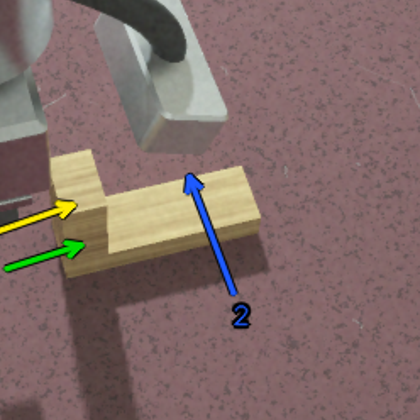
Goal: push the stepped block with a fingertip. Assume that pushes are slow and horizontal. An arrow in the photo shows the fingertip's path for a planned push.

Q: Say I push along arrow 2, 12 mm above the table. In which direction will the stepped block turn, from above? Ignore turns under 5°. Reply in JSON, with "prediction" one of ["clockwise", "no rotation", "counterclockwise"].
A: {"prediction": "counterclockwise"}
